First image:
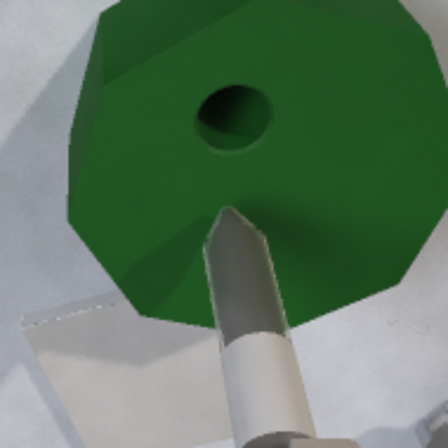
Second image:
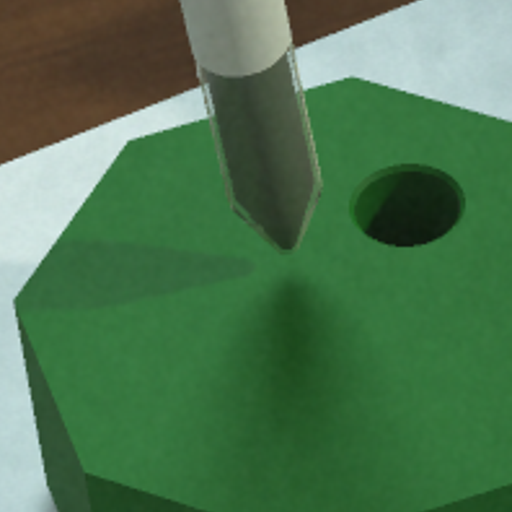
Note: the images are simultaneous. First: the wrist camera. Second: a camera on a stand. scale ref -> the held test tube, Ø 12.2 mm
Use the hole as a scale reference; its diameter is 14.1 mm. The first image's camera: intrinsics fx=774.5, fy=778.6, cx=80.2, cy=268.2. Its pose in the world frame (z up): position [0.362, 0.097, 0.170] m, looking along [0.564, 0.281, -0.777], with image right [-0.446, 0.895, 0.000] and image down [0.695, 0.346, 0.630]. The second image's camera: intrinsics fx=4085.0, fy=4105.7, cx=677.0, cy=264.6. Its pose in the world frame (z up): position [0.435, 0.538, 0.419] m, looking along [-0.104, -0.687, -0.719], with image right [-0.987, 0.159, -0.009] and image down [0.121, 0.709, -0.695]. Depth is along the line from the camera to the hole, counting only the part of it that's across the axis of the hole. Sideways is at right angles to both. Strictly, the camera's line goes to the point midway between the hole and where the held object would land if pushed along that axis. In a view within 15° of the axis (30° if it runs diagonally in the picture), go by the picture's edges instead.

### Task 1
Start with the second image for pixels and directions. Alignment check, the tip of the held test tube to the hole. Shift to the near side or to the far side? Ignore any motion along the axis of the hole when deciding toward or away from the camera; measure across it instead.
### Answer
Far side
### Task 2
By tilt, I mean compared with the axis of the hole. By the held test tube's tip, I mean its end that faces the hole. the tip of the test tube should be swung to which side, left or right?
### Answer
left
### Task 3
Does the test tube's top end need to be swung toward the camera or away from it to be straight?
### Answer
The top end needs to be swung away from the camera.
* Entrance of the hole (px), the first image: (233, 120)
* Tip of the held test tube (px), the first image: (227, 211)
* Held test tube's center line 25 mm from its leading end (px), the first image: (245, 300)
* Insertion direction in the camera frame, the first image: [0.00, -0.63, 0.78]
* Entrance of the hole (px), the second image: (407, 204)
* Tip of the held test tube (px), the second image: (287, 246)
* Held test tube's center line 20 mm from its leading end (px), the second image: (263, 141)
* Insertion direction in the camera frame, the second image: [0.01, 0.69, 0.72]
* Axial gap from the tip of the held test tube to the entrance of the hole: 3.7 mm
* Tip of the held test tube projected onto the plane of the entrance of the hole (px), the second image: (289, 266)
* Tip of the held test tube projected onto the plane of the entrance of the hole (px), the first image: (224, 201)
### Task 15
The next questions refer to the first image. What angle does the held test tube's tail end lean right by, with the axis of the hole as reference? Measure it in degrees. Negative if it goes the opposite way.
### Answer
-1.7
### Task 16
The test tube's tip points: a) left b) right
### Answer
b
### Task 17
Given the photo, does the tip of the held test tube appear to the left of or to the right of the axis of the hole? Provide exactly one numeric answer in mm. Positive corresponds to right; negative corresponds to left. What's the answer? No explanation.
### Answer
-6.0
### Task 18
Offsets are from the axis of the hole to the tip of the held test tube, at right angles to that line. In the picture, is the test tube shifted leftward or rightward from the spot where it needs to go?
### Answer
It's shifted leftward.
